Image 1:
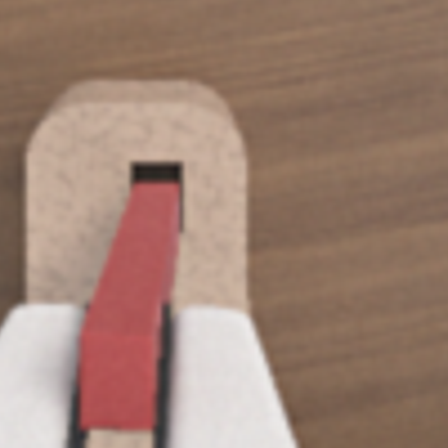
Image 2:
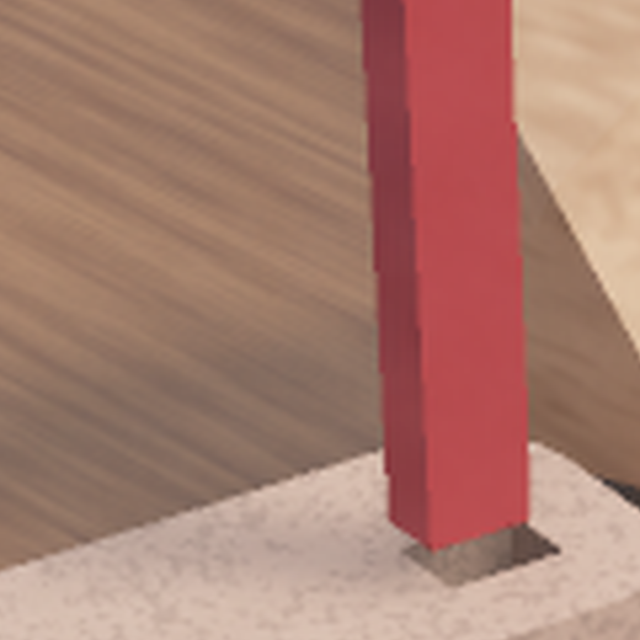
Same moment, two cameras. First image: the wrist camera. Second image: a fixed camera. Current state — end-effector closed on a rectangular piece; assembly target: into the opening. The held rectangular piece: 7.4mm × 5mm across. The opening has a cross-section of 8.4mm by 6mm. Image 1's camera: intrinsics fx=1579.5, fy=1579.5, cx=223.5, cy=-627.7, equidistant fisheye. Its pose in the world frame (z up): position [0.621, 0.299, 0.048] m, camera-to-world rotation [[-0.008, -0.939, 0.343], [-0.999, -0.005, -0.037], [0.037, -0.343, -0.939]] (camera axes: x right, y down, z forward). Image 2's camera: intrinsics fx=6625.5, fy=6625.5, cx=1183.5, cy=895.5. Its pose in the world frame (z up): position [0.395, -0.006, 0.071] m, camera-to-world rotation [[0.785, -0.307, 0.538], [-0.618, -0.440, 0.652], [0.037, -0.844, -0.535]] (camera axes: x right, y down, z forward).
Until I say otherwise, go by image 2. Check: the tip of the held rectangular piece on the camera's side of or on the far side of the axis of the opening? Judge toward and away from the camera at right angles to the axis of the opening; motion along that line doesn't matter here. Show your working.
Tip at (460, 523), opening at (481, 550)
Gap along the axis ≈ 2.4 mm
Pushed straight in, it lands at (460, 557)
Its miss has a component of 6.7 px towards the camera
Scale that way ≈ 7.9 px/mm
Offset = 6.7 / 7.9 = 0.8 mm
=> Camera's side
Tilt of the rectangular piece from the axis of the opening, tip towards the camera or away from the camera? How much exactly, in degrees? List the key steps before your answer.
If it were straight, the rectangular piece would be seen about 61° from end-on
It's seen about 63° from end-on
Its back end leans 63 - 61 = 2° away from the camera, so its tip points towards the camera
=> 2° towards
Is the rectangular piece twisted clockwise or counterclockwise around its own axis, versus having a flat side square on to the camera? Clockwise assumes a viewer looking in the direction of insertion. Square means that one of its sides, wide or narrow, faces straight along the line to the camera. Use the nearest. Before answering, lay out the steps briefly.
Across its tip, its midline runs from (409, 540) to (510, 507)
Square to the camera, that would run from (400, 526) to (519, 521)
So it's rolled about 31° counterclockwise
=> Counterclockwise
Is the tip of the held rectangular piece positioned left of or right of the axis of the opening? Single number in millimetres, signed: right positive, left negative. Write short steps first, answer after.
Tip at (460, 523), opening at (481, 550)
Gap along the axis ≈ 2.4 mm
Pushed straight in, it lands at (460, 557)
Its miss has a component of 20.9 px left
Scale that way ≈ 16.14 px/mm
Offset = 20.9 / 16.14 = 1.3 mm
=> -1.3
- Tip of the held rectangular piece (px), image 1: (156, 214)
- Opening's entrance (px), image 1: (156, 197)
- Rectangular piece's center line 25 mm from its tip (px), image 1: (145, 260)
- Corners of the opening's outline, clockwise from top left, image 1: (129, 161), (183, 161), (184, 233), (129, 232)
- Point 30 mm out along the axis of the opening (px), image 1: (155, 250)
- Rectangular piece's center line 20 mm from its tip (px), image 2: (446, 230)
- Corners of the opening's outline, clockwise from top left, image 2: (398, 549), (511, 512), (564, 551), (451, 589)
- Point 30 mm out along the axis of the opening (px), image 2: (471, 114)
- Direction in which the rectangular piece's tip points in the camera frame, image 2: [-0.01, 0.86, 0.51]
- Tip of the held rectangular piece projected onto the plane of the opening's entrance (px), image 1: (156, 210)
